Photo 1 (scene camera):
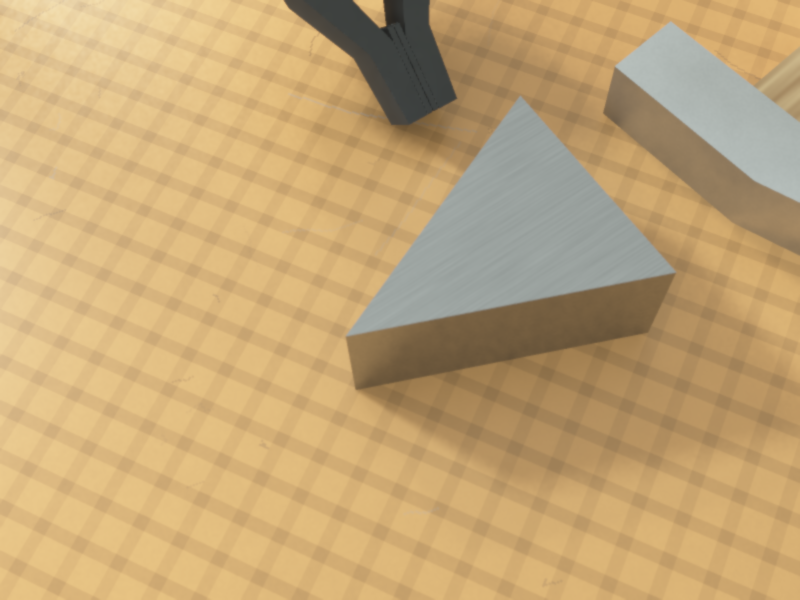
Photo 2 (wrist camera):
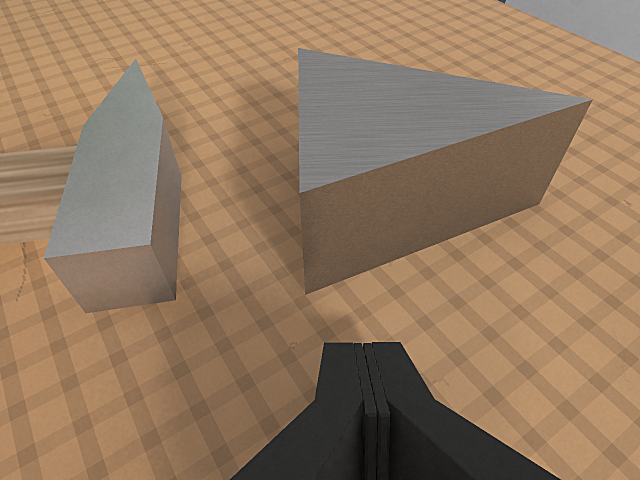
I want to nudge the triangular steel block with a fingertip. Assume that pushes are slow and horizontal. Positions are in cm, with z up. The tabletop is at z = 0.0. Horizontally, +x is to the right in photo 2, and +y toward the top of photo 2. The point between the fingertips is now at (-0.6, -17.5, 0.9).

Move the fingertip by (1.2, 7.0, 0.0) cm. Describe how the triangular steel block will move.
It slides, and turns clockwise by about 25° (seen from above).
